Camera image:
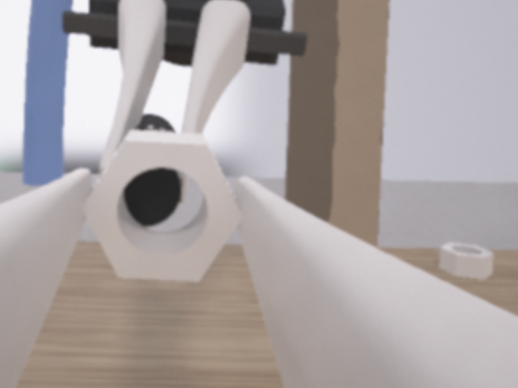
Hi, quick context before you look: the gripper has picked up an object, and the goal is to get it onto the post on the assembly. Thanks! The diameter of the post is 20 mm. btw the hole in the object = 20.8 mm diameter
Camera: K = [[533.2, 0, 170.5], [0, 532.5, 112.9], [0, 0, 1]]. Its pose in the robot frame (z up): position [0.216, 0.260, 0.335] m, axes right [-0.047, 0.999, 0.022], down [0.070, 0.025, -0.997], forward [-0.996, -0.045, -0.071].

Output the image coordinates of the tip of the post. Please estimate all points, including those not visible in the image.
(144, 191)
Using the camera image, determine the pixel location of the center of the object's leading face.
(163, 193)
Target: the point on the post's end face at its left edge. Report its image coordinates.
(109, 192)
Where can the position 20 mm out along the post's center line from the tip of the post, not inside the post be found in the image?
(142, 212)
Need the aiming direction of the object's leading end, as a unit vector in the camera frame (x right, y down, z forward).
[0.00, -0.11, 0.99]
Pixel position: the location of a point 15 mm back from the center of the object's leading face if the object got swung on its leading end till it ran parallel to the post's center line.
(164, 208)
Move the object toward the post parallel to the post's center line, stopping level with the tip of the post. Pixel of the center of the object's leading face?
(163, 192)
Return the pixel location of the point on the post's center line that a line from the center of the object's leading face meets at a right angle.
(144, 192)
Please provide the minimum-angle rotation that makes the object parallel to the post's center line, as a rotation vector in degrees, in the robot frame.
[0, -1, 2]
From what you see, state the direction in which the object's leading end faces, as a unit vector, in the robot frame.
[-1.00, -0.05, 0.03]
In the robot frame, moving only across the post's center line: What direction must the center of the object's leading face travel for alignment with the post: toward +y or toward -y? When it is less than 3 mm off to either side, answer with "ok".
-y
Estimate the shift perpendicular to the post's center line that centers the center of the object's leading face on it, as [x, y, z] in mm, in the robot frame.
[0.4, -4.8, 0.1]
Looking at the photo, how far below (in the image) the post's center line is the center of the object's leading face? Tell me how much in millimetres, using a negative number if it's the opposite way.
0.2
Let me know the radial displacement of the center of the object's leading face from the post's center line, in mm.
4.9 mm
